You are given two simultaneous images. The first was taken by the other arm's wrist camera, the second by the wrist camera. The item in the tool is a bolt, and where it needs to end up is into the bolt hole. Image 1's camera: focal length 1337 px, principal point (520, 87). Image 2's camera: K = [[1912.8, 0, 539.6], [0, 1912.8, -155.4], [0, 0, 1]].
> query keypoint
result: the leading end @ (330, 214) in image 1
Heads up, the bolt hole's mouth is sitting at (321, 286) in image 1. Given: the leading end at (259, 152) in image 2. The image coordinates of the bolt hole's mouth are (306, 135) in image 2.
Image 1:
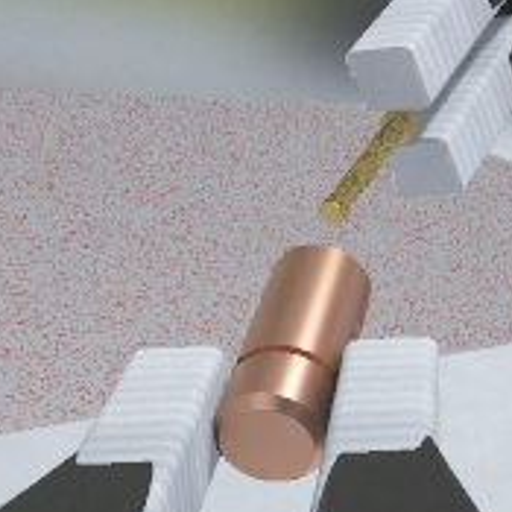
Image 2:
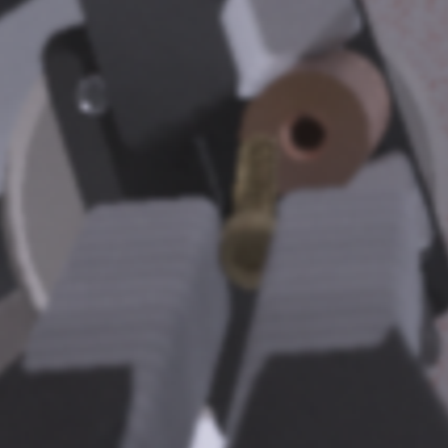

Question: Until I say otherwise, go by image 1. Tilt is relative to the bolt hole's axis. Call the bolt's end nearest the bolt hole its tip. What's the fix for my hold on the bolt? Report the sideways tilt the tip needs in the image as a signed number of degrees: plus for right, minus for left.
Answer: 11°
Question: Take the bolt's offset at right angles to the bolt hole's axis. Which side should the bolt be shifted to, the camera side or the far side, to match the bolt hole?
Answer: The far side, 2.1 mm.
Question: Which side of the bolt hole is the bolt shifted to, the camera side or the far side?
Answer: The camera side, 2.1 mm.
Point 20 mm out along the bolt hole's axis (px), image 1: (355, 184)
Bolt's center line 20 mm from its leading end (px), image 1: (391, 133)
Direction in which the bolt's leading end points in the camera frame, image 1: [-0.26, 0.43, -0.86]
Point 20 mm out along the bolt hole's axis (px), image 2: (276, 168)
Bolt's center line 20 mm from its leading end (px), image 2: (252, 234)
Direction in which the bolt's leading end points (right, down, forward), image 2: [-0.12, -0.13, 0.98]
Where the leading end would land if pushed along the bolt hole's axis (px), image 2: (275, 136)
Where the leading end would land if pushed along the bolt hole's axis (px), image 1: (311, 267)
